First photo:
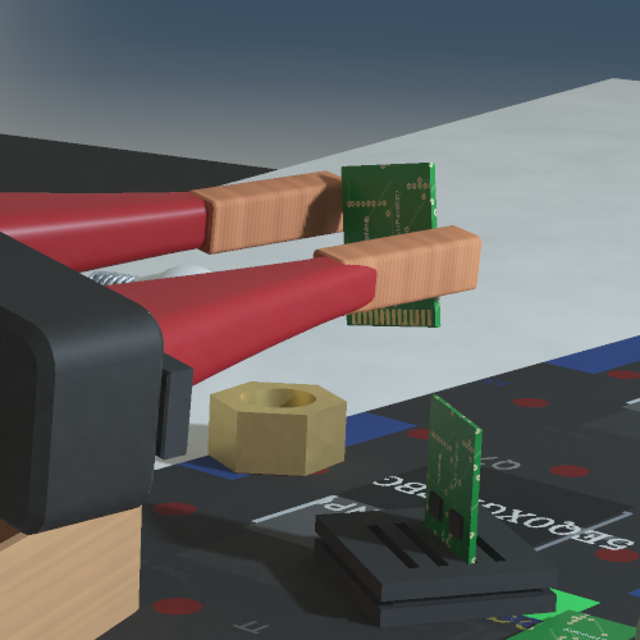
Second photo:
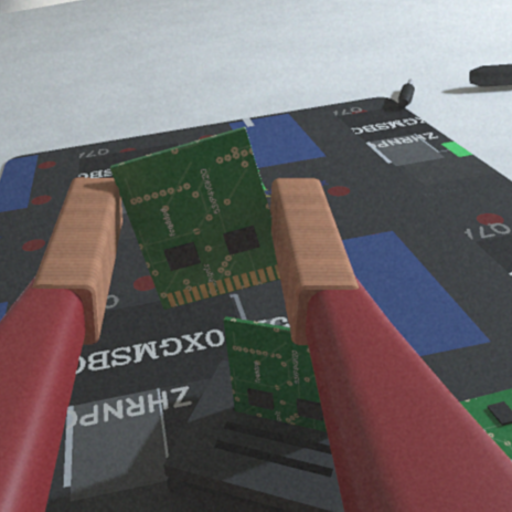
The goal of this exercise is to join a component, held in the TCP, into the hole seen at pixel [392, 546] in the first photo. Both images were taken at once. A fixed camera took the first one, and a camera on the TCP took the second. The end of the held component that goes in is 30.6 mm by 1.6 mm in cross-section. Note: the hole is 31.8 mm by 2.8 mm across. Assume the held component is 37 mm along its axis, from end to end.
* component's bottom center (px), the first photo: (392, 326)
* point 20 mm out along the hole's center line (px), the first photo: (396, 462)
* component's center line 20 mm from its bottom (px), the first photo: (389, 239)
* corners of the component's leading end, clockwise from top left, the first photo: (346, 325), (351, 325), (440, 327), (435, 327)
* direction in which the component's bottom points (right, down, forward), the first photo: [0.04, 1.00, 0.00]
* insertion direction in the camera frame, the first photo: [-0.06, 0.98, 0.17]
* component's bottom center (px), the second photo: (226, 292)
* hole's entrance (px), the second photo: (271, 457)
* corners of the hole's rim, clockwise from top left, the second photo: (217, 439), (333, 468), (331, 477), (213, 447)
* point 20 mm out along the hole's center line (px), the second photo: (265, 398)
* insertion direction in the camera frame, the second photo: [0.12, 0.91, 0.40]
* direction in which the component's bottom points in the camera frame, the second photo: [0.30, 0.89, 0.34]
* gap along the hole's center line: 50.5 mm
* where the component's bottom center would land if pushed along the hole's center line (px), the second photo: (245, 451)
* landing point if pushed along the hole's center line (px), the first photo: (382, 536)
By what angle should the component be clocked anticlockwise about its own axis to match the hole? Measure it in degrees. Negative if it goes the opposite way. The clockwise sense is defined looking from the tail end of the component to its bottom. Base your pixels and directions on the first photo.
-23
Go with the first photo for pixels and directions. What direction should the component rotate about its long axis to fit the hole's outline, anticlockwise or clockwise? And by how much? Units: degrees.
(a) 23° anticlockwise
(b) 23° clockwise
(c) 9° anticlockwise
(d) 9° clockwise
b
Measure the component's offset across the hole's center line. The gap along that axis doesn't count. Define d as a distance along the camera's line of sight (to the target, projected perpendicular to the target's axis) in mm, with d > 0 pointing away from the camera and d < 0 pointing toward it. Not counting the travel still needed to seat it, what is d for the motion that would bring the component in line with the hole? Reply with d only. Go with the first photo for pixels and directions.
-6.9
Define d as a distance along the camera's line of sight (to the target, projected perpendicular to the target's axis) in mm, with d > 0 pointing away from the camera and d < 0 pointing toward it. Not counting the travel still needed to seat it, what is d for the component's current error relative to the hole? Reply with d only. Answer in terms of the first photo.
6.9
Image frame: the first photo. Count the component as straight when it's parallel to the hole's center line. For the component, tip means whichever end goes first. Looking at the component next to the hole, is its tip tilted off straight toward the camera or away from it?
Its tip is tilted off toward the camera.
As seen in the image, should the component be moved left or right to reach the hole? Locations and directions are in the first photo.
Right
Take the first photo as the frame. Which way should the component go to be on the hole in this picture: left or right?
right
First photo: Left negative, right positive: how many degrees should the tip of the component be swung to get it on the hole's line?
-5°
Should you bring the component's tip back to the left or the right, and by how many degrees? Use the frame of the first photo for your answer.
The left, 5°
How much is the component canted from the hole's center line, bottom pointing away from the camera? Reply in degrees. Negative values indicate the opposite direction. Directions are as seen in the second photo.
-3
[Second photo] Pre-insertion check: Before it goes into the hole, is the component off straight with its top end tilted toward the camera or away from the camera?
Its top end is tilted 3° away from the camera.
